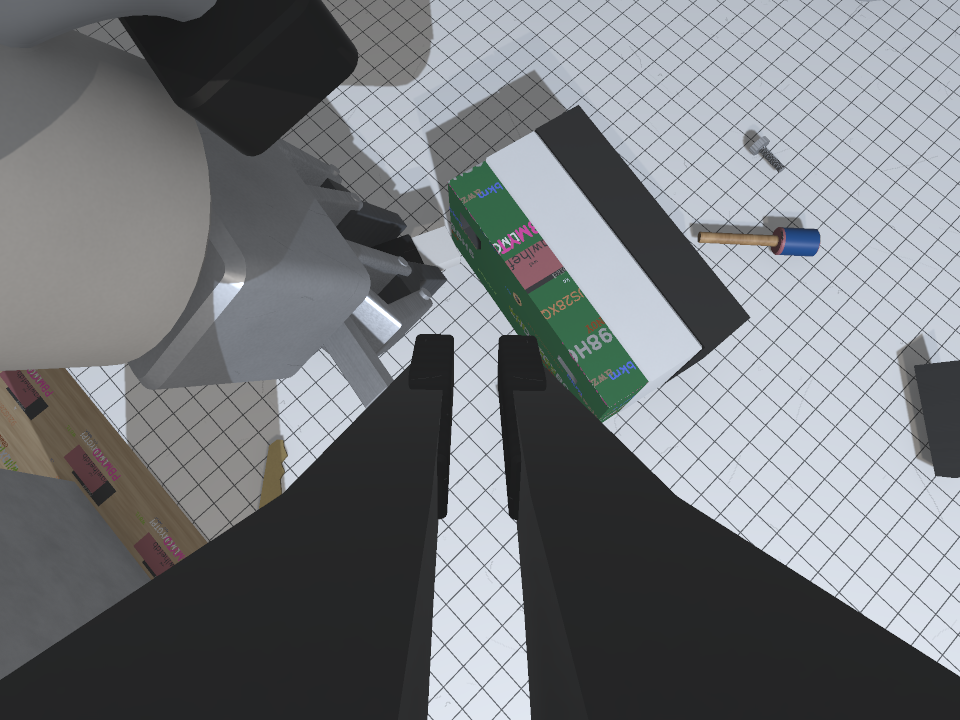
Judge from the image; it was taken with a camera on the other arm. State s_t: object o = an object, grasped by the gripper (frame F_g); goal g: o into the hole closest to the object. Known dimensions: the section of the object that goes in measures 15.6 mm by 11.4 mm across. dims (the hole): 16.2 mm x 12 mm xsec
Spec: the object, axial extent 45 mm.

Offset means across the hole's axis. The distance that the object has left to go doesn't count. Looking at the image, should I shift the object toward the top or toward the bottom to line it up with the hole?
Shift it toward the top of the image.
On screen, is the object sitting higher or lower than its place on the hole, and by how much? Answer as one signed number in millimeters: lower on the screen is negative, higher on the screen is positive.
-1.5 mm
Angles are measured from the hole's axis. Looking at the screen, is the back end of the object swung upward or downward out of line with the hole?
upward
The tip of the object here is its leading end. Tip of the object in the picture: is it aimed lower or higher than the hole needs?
lower
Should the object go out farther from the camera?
No
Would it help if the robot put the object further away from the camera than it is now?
No
